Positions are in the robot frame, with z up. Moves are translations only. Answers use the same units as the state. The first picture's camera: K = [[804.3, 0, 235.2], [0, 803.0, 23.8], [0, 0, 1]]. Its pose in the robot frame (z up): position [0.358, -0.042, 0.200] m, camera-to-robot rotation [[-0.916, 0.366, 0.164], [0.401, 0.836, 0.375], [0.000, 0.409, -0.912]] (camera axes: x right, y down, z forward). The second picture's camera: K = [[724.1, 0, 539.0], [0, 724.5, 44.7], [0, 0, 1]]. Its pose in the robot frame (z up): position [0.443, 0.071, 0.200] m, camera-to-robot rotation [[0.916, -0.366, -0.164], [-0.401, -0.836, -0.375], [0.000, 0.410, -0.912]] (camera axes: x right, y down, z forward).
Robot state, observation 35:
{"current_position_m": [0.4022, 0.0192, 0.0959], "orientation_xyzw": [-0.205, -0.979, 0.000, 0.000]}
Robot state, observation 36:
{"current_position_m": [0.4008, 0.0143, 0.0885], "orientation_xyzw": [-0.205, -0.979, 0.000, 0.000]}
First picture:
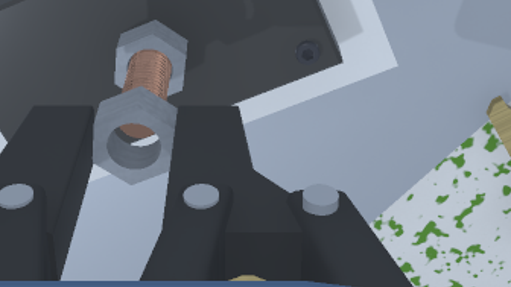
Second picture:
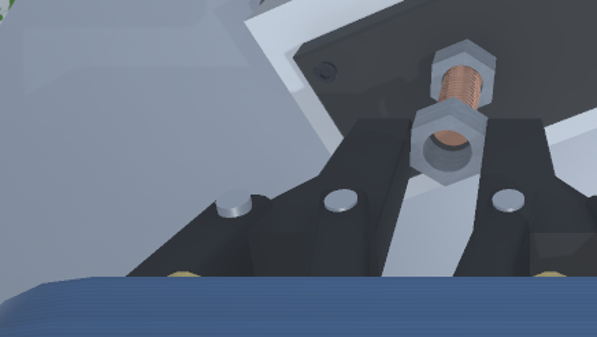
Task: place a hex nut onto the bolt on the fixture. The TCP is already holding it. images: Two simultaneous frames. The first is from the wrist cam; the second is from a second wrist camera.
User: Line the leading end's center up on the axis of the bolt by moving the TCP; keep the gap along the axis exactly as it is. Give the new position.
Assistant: [0.4007, 0.0141, 0.0885]
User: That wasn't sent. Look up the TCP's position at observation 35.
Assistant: [0.4022, 0.0192, 0.0959]
